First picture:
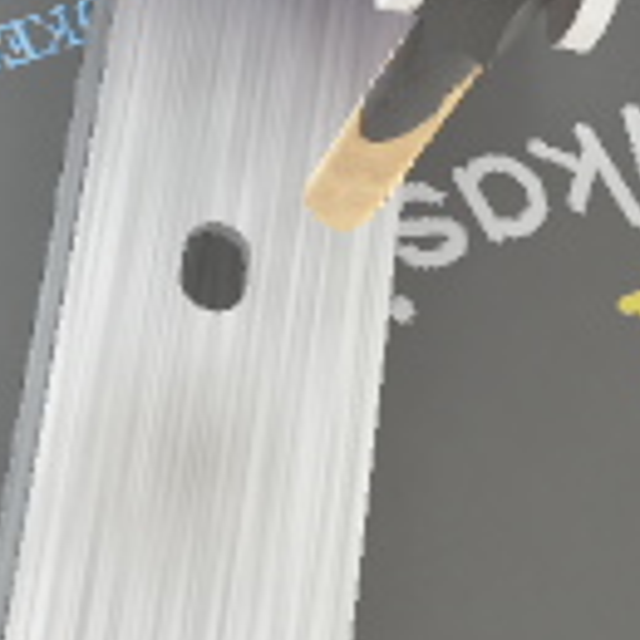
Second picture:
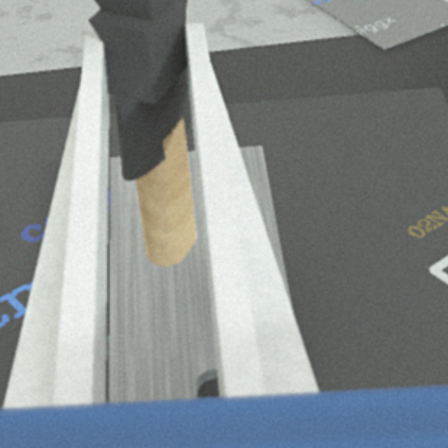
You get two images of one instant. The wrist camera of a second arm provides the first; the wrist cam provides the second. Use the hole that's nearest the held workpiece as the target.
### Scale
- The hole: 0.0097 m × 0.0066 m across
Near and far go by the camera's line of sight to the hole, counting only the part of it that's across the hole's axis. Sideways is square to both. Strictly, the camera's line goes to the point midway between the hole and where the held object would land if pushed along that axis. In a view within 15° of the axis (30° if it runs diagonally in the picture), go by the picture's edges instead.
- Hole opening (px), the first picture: (215, 266)
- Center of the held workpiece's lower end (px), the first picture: (347, 190)
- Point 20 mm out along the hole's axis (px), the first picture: (273, 167)
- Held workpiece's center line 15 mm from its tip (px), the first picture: (409, 99)
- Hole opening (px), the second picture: (217, 392)
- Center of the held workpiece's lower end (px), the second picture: (171, 246)
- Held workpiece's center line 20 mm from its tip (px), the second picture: (158, 139)
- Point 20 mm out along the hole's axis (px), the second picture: (210, 297)
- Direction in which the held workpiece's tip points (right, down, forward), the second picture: [0.12, 0.83, 0.55]
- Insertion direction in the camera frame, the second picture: [0.10, 0.85, 0.52]
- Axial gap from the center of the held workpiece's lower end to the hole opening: 26 mm
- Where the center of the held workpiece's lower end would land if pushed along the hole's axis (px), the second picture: (183, 372)
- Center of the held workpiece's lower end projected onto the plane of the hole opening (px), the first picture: (261, 320)

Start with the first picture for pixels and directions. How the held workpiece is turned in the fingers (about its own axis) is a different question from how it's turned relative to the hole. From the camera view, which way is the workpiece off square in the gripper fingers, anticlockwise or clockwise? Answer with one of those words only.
clockwise

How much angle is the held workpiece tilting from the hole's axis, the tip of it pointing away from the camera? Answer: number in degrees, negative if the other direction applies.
-2

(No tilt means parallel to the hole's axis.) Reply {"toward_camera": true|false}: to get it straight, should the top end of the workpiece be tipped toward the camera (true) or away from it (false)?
{"toward_camera": true}

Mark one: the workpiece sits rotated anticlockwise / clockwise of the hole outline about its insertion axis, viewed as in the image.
clockwise

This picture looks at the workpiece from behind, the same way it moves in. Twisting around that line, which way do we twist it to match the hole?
Counterclockwise.

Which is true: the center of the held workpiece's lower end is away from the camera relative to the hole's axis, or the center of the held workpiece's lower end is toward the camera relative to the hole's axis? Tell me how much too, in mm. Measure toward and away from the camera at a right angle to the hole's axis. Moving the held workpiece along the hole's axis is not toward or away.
Toward, 3 mm

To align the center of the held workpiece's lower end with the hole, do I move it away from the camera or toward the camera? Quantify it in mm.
Away, 3 mm

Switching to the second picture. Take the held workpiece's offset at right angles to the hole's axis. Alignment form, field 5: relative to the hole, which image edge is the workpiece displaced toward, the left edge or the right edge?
Left edge

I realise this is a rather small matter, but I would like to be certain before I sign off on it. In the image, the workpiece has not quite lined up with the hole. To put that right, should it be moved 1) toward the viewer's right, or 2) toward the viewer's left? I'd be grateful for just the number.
1

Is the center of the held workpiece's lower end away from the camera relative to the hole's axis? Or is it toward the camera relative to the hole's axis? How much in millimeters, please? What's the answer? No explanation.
Away, 5 mm

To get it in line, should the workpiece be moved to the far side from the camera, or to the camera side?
To the camera side, 5 mm.
